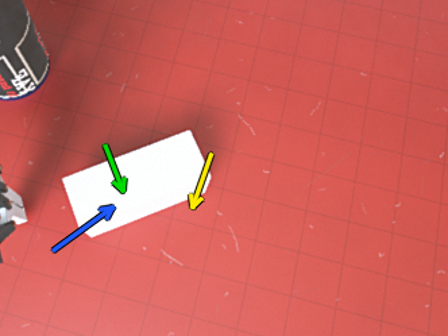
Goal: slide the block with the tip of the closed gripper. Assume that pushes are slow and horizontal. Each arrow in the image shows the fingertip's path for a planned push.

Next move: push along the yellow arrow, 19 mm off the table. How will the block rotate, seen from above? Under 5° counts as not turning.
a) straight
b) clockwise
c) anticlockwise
b
